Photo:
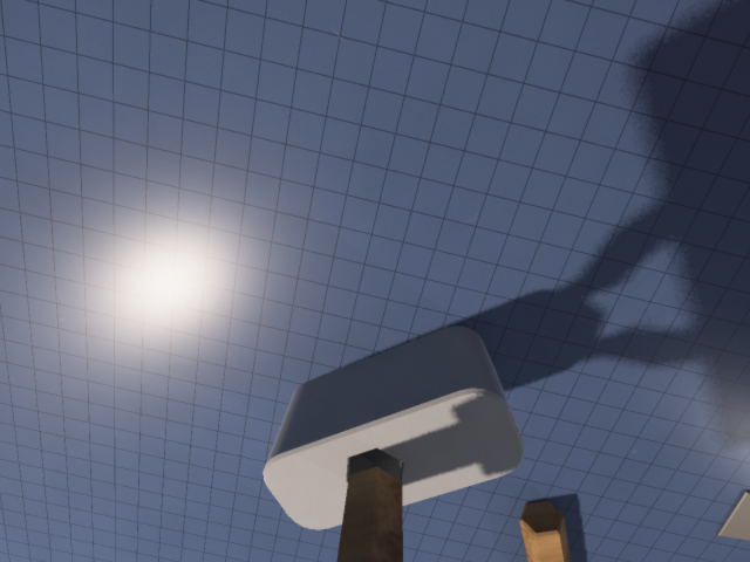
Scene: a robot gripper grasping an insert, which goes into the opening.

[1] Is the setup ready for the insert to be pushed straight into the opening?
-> Yes. It's lined up and straight, so guide it straight in.
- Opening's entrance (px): (374, 472)
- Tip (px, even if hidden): (374, 487)
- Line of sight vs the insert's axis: 48 degrees
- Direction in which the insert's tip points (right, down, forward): [0.06, -0.36, 0.93]
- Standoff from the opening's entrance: 6.0 mm
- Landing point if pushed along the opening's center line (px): (375, 473)
